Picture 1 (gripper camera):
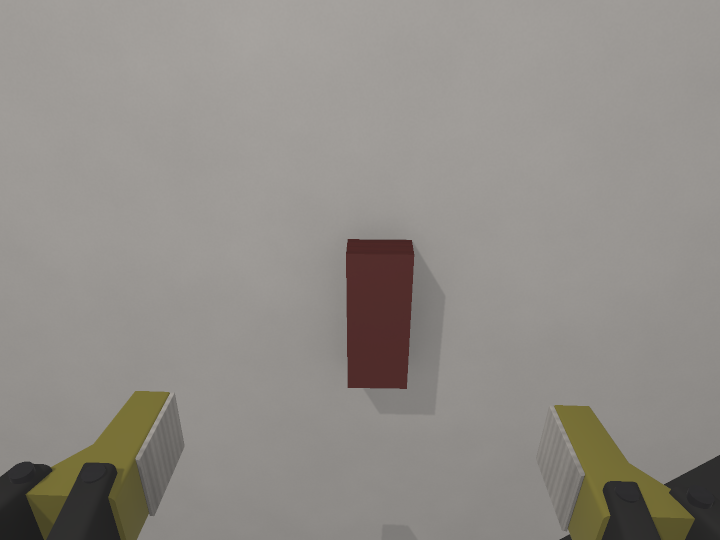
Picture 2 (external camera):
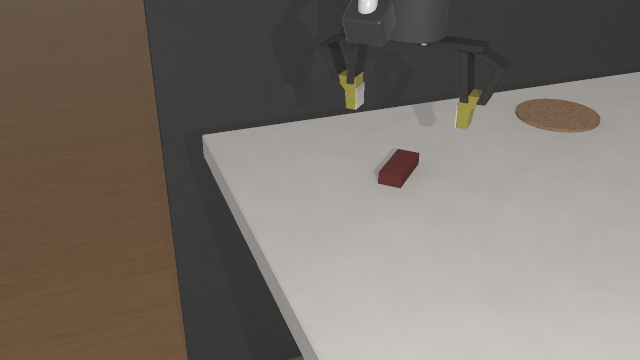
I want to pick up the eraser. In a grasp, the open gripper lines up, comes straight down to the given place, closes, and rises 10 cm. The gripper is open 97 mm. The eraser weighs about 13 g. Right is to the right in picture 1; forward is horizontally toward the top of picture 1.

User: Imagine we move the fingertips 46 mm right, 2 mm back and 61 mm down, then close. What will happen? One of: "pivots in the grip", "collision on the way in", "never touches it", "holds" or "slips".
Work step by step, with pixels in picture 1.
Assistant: Open fingertips: [357, 310] and [617, 319]
Their height above the table: 5 mm
Way in: a finger hits the eraser at [356, 343].
Answer: collision on the way in
